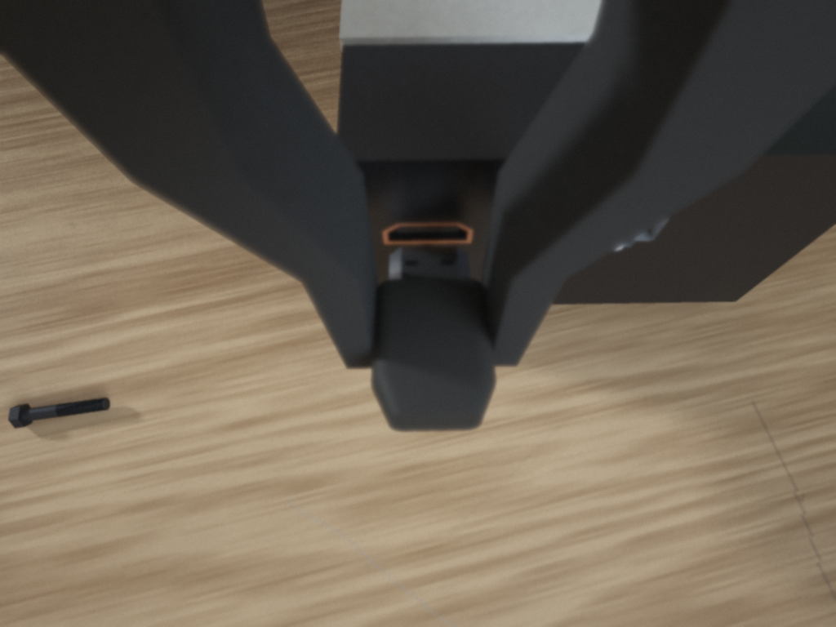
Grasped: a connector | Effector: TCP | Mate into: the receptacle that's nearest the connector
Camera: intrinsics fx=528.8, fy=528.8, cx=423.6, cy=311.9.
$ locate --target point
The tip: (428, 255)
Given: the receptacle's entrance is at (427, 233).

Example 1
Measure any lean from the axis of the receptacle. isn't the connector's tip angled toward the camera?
no
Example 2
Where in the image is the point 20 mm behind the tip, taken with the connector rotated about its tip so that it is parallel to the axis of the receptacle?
(431, 360)
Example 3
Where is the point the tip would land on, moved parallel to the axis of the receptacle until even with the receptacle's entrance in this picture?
(428, 236)
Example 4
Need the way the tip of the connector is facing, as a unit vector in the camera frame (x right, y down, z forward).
[-0.02, -0.77, 0.64]
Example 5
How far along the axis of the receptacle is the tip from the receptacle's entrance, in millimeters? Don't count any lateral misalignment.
3.8 mm
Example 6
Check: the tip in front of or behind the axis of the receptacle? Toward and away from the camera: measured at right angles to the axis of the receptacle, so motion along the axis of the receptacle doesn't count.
Behind
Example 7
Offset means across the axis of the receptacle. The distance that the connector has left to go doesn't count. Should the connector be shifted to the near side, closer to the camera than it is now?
Yes
